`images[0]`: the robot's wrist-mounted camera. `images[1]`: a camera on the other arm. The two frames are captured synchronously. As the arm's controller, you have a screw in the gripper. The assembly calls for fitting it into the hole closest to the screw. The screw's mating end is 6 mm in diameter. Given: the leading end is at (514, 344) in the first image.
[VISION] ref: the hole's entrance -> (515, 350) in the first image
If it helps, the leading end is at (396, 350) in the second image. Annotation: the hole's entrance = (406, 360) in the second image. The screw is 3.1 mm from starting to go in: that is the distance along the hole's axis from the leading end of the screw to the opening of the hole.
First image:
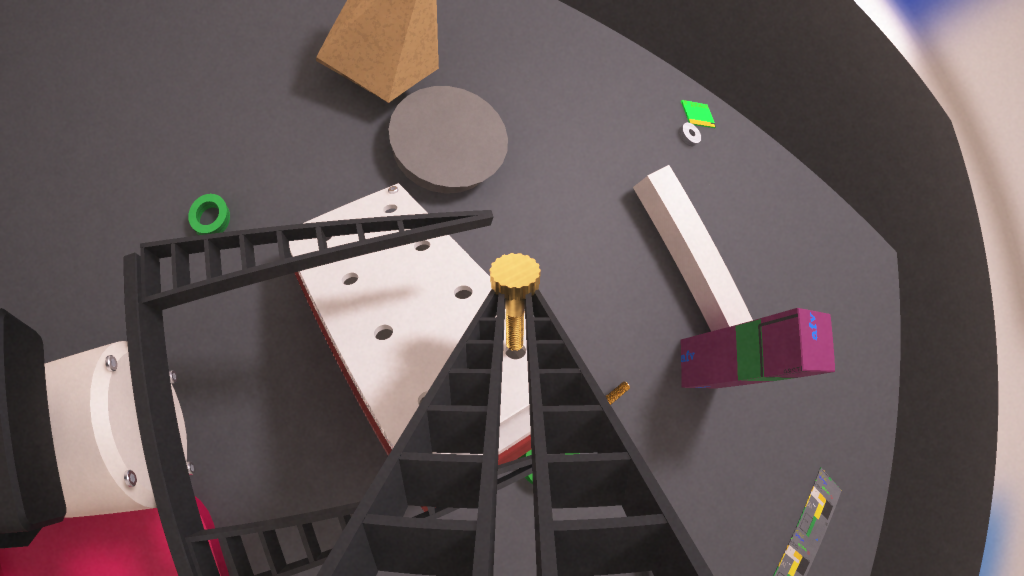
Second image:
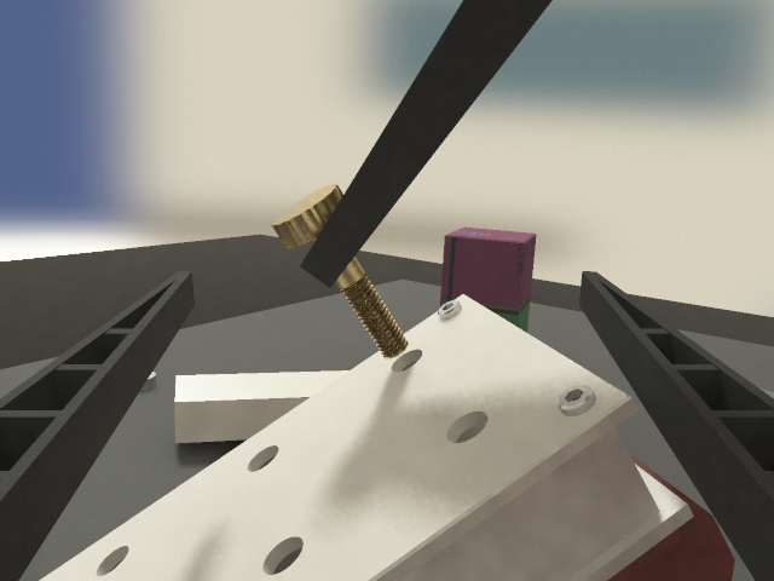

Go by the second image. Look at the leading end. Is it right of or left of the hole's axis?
Left

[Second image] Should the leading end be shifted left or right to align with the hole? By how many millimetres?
Right, 0.6 mm

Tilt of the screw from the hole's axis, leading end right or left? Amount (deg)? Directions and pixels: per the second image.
Left, 0.1°

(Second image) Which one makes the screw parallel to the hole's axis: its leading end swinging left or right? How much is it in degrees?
Right, 0.1°

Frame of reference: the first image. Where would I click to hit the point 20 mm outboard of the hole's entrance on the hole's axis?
(515, 312)

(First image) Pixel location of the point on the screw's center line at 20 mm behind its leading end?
(514, 304)

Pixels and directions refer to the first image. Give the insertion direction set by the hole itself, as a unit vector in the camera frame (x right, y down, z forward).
[0.00, 0.69, 0.72]

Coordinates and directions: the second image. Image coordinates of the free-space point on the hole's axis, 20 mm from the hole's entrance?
(355, 280)

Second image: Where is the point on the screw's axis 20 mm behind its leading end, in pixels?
(344, 268)

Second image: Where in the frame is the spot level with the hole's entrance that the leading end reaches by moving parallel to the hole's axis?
(404, 362)

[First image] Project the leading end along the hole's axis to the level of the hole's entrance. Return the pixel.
(514, 349)
